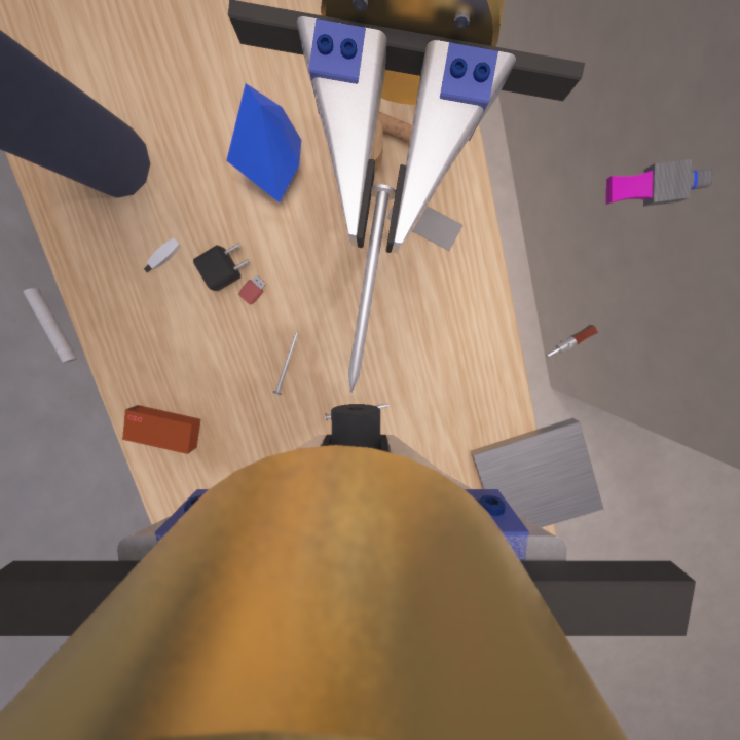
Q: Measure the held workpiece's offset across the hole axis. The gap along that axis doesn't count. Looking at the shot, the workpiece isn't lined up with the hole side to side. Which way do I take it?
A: Right
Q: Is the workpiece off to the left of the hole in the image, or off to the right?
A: It's off to the left.
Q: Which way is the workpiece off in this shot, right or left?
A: It's off to the left.
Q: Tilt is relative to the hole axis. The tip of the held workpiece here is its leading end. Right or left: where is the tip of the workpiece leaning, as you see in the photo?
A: left
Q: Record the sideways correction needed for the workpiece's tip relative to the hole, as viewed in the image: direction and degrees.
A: Right, 9.4°
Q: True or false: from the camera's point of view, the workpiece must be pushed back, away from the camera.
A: False
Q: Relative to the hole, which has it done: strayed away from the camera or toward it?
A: away
